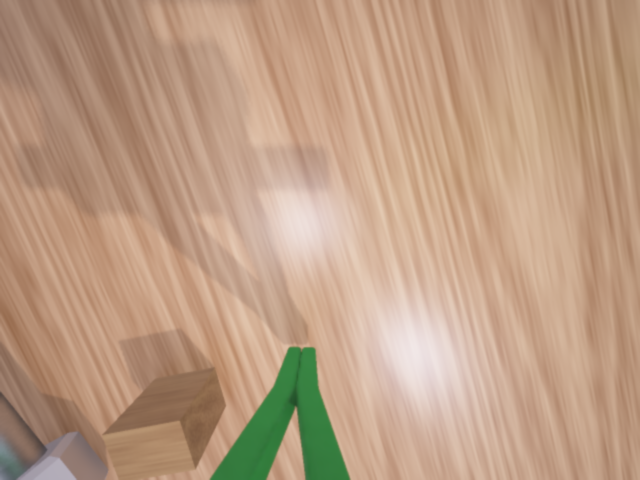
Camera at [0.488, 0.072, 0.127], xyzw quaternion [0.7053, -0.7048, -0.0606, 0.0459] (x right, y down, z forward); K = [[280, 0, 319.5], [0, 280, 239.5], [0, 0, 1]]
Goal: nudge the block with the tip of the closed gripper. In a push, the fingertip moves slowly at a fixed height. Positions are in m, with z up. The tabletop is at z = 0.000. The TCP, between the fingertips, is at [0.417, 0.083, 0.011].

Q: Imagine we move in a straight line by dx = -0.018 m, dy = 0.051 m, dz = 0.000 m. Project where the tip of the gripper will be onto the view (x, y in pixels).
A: [191, 393]

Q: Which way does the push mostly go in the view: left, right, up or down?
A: left

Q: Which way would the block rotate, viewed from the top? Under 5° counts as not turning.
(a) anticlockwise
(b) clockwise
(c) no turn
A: a

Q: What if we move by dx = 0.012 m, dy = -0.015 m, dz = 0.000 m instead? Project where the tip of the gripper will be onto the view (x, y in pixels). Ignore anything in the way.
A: [334, 333]

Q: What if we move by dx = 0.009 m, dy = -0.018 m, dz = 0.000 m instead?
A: [342, 339]

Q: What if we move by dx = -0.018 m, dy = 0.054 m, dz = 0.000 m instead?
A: [185, 394]
